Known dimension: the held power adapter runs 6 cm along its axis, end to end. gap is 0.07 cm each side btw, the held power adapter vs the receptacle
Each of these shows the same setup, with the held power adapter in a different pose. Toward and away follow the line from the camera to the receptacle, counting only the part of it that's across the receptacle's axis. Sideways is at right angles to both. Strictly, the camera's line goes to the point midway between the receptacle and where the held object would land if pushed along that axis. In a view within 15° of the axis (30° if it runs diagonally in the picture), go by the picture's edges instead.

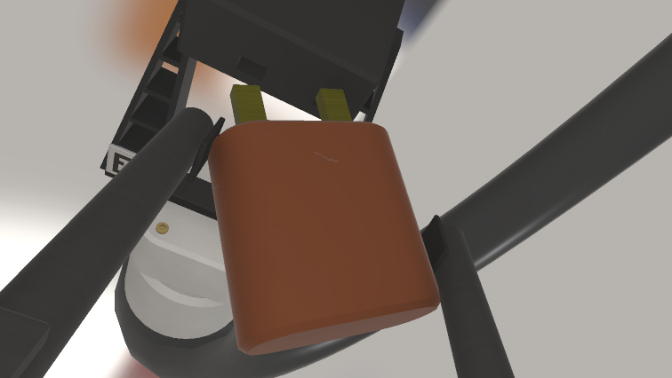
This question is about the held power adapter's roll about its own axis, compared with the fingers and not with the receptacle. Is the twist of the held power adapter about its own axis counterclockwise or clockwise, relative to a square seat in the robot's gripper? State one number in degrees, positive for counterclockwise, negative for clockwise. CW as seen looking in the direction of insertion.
-0.1
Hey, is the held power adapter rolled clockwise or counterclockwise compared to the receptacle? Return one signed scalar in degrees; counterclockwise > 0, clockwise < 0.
0.0
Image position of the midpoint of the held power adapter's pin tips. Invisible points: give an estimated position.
[288, 90]
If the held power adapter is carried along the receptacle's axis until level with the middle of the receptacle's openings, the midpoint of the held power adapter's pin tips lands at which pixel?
[296, 71]
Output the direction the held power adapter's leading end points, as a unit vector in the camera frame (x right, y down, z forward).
[-0.25, -0.89, 0.37]

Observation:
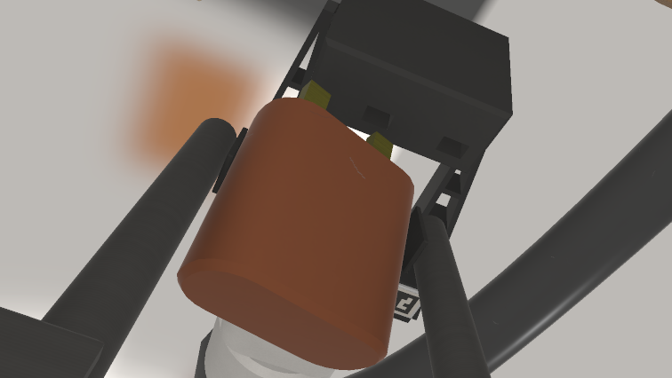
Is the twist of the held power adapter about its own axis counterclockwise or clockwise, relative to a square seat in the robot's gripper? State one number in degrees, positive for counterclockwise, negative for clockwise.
-15.8
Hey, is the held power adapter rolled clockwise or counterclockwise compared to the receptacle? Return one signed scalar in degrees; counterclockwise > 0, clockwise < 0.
-21.9
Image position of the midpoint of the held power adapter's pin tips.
[350, 116]
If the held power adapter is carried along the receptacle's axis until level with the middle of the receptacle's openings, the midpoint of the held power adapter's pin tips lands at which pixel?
[351, 110]
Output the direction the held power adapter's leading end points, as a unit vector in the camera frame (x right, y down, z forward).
[0.20, -0.75, 0.63]

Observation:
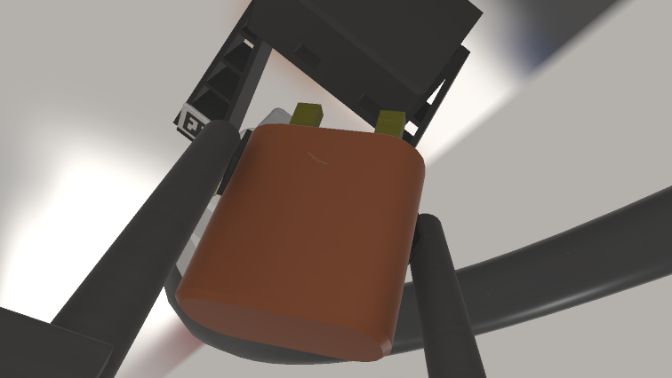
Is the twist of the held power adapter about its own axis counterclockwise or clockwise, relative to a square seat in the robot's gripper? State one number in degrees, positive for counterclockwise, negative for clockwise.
+29.8
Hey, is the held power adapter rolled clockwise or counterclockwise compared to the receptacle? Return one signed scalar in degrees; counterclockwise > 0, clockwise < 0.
+29.8
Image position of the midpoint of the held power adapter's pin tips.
[351, 111]
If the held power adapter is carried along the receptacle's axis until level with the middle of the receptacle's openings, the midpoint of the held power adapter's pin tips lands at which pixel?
[366, 93]
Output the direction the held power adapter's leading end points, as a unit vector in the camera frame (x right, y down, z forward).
[0.23, -0.80, 0.56]

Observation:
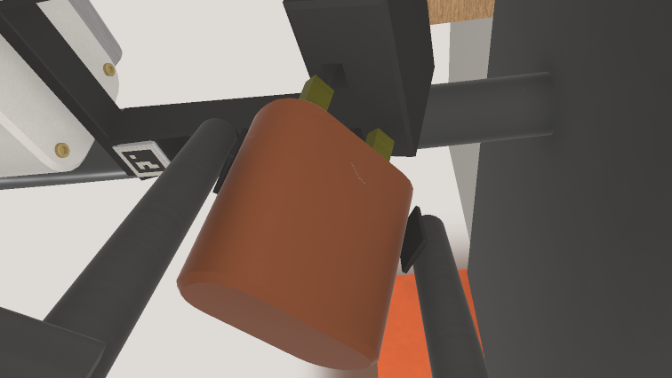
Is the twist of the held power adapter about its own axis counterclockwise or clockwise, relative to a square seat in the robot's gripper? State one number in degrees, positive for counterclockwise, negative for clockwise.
-19.2
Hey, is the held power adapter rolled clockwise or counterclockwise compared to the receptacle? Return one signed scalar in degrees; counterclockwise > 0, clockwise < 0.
+34.6
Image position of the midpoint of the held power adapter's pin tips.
[352, 111]
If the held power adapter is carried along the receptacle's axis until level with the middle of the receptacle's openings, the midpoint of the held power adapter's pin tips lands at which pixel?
[353, 108]
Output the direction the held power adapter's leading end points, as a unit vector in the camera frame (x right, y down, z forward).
[0.23, -0.80, 0.56]

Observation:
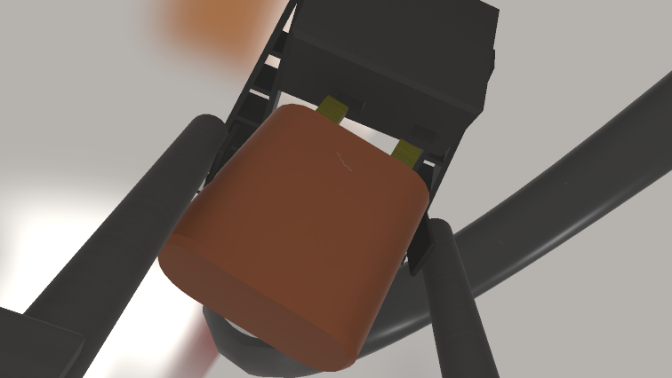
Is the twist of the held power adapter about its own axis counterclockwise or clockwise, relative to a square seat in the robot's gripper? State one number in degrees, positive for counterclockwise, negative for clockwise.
+5.8
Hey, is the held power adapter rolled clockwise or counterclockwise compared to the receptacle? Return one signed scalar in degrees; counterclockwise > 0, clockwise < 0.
+1.8
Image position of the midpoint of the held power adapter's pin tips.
[372, 126]
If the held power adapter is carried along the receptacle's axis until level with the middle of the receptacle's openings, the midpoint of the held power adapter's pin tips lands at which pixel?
[376, 114]
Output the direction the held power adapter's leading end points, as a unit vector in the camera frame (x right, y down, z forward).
[0.40, -0.66, 0.63]

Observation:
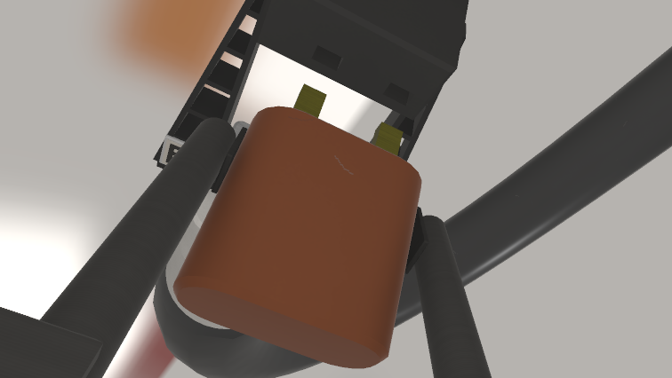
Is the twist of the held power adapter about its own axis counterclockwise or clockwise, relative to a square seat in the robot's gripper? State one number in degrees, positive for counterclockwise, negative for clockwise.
0.0
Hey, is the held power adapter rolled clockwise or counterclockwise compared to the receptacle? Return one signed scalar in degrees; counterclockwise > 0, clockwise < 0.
0.0
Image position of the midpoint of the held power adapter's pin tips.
[352, 111]
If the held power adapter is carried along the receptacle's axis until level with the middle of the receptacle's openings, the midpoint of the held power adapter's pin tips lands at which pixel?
[363, 76]
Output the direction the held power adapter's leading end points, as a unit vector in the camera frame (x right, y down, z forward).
[0.23, -0.80, 0.56]

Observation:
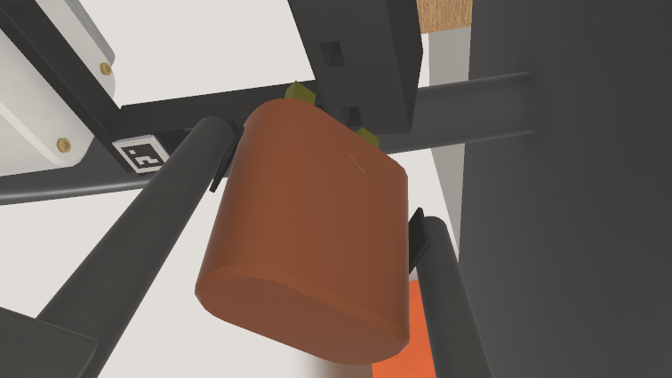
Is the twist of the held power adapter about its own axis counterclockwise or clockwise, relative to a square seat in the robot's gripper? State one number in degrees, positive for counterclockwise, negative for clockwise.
-16.4
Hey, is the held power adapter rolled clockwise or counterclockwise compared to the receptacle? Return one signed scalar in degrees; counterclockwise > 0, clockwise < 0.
+36.3
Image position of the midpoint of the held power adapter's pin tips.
[335, 114]
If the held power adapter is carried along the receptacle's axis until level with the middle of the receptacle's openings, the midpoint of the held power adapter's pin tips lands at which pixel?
[342, 88]
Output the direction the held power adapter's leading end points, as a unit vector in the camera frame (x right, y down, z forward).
[0.06, -0.76, 0.65]

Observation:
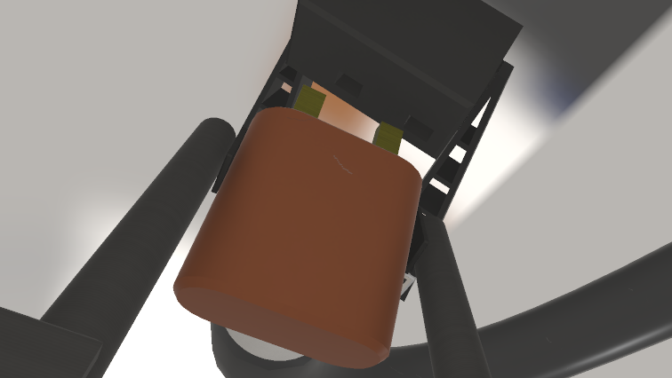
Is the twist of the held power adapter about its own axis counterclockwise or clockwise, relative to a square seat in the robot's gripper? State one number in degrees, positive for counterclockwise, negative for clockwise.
+1.3
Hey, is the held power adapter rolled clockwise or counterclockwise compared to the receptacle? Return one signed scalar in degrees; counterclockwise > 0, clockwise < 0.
-6.9
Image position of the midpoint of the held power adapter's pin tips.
[352, 111]
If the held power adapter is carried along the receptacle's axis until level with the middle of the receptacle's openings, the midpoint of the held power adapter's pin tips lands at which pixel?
[364, 96]
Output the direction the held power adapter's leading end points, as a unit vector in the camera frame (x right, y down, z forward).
[0.23, -0.80, 0.56]
